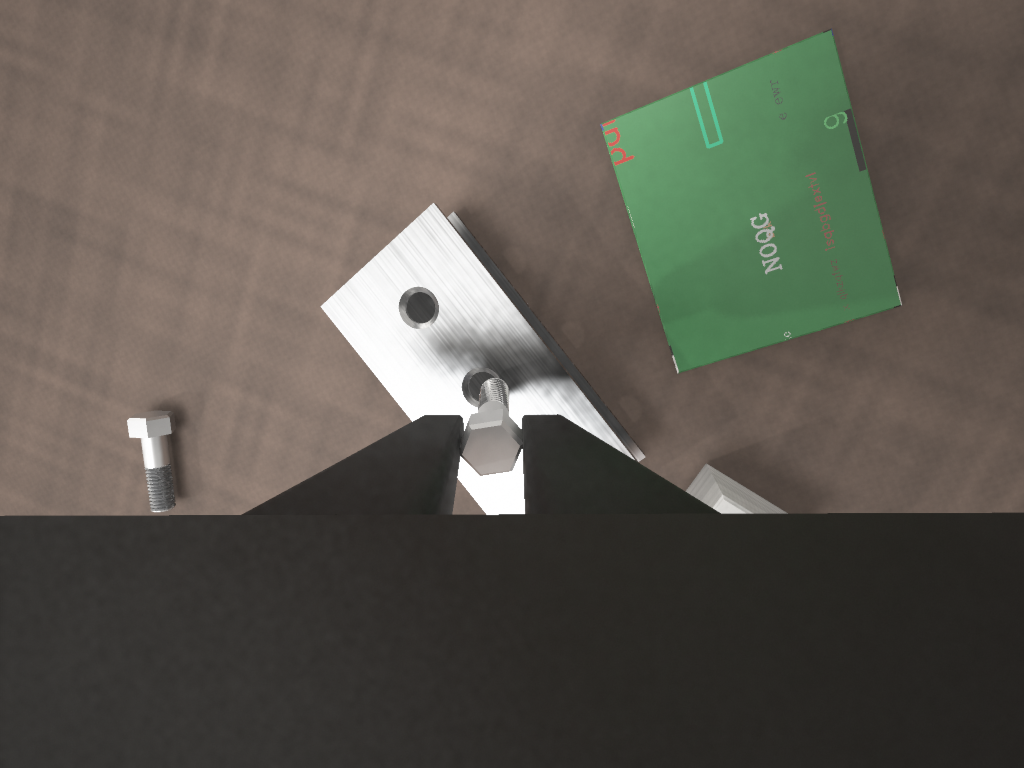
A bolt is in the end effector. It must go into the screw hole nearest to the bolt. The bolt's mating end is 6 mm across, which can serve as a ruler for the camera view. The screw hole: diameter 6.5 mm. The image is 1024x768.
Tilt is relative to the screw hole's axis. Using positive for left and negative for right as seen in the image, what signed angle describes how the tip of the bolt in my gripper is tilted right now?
10°

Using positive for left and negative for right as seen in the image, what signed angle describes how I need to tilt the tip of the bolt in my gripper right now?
-10°

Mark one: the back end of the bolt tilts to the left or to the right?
right

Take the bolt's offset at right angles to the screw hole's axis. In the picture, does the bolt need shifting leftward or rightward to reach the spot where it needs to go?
It needs shifting leftward.

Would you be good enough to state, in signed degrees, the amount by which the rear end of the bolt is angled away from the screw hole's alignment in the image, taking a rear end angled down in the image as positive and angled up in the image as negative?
+10°
